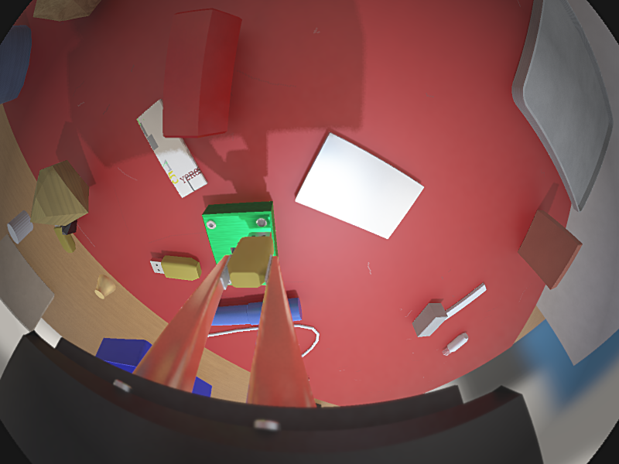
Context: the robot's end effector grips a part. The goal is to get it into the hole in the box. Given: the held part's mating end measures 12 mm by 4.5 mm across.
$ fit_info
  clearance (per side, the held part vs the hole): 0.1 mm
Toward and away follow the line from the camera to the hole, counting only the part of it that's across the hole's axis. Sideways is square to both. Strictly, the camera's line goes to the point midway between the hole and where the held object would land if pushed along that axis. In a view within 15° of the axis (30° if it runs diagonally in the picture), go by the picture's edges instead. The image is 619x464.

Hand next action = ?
Tilt the part's back end 4° to the right and 9° further from the camera, pivoting on its leading end. Shift the part 9 mm to the left and 18 mm further from the camera. Then push it straight in.
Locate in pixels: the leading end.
(260, 235)
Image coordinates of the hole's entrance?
(240, 250)
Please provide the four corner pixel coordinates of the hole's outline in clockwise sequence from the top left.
(230, 247), (249, 247), (250, 253), (231, 253)
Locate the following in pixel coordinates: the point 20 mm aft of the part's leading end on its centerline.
(254, 253)
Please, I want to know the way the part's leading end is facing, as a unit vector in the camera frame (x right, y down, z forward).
[-0.05, -0.39, 0.92]
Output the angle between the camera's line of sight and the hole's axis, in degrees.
40
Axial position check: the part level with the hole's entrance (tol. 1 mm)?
no
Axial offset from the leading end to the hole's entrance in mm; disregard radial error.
6 mm
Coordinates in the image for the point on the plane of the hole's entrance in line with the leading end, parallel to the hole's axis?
(261, 229)
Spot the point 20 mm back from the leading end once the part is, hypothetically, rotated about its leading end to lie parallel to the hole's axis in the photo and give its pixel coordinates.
(255, 260)
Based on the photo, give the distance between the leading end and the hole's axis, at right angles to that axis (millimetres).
20
